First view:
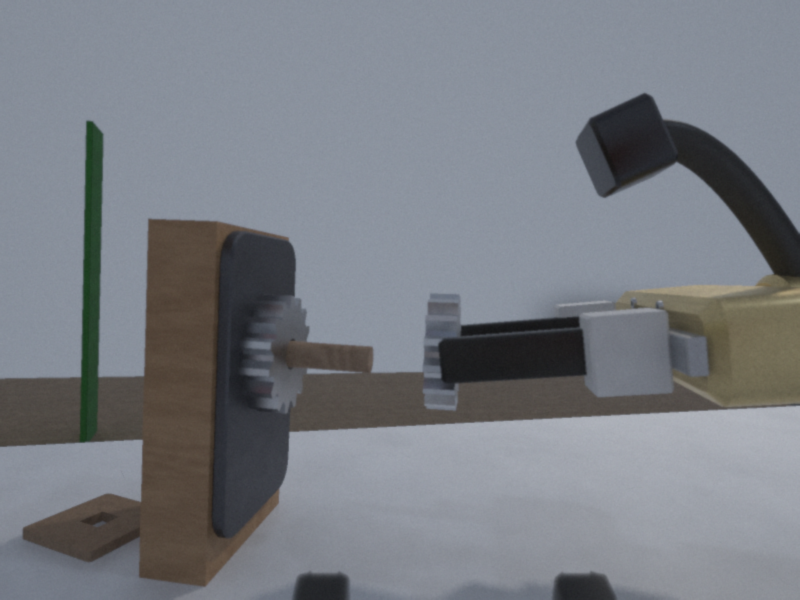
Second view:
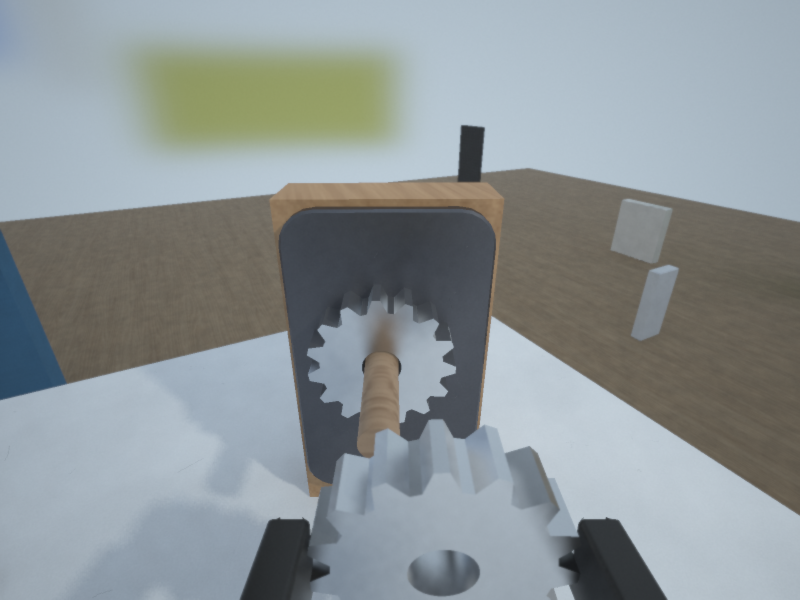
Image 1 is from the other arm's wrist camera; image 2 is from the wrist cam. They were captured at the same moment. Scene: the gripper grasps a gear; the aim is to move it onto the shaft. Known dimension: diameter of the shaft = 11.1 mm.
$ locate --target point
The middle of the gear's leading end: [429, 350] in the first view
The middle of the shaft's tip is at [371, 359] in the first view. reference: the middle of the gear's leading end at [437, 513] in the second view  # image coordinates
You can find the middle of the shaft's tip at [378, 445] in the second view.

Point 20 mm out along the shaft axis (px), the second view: [375, 514]
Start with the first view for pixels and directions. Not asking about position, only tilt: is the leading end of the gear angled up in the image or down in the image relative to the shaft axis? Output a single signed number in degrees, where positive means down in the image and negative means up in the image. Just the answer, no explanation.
1
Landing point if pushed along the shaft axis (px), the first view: [377, 346]
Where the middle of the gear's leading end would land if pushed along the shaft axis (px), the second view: [429, 433]
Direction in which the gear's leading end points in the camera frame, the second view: [0.00, -0.42, 0.91]
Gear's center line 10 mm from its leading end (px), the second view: [442, 561]
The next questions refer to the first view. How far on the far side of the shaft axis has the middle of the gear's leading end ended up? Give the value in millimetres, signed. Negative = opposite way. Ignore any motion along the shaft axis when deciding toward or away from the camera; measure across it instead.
12
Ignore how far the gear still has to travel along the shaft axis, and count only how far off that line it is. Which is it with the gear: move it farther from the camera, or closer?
Move it closer to the camera, 12 mm.
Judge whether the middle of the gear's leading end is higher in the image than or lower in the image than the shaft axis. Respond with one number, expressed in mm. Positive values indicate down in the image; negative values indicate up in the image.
-6
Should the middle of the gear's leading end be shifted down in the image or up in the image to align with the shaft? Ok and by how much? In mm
6 mm down
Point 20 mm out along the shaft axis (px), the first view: [419, 363]
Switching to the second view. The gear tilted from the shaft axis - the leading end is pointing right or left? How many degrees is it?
1° right
